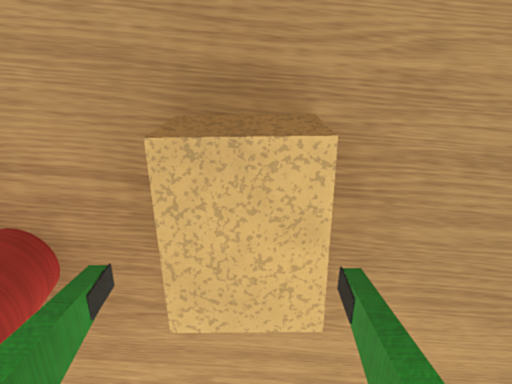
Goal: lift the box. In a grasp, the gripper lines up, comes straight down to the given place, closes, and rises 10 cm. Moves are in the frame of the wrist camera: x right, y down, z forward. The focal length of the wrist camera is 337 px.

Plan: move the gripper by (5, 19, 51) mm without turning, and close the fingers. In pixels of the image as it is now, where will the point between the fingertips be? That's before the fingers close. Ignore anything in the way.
(245, 288)

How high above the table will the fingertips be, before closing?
25 mm

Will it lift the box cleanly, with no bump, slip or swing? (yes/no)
yes

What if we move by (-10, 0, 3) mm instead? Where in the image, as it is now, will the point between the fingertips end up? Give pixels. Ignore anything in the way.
(199, 274)

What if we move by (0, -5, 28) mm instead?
(231, 249)

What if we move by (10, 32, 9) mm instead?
(253, 352)

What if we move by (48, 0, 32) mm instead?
(336, 258)

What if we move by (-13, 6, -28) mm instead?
(171, 320)
